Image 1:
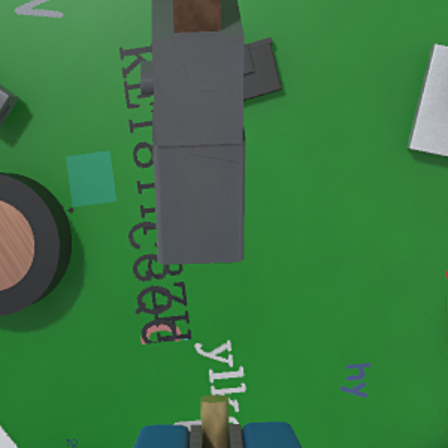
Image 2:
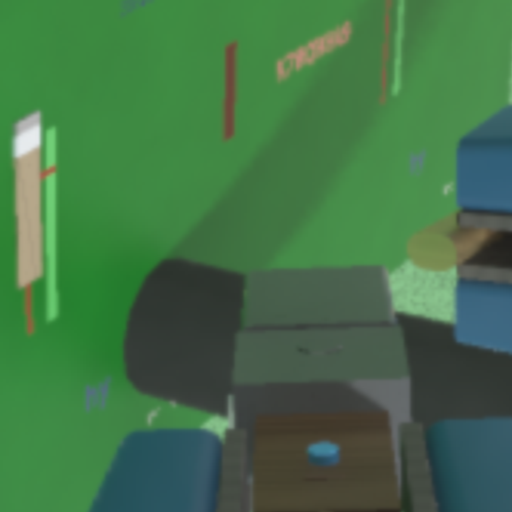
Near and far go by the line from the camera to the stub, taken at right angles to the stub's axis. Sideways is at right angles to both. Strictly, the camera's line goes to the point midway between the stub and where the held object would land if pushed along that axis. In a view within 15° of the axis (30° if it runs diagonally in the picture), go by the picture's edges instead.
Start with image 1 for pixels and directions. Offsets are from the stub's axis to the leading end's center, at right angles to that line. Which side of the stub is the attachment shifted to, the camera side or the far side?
The far side, 0.9 mm.
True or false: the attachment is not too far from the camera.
False
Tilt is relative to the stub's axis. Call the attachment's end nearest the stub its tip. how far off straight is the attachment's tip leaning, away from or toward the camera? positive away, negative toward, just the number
+29.1°
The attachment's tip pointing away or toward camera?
away
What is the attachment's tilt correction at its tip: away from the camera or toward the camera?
The tip needs 29.1° toward the camera.
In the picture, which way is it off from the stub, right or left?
left
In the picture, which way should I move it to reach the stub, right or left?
right
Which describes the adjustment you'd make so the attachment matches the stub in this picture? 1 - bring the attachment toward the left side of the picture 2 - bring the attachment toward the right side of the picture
2
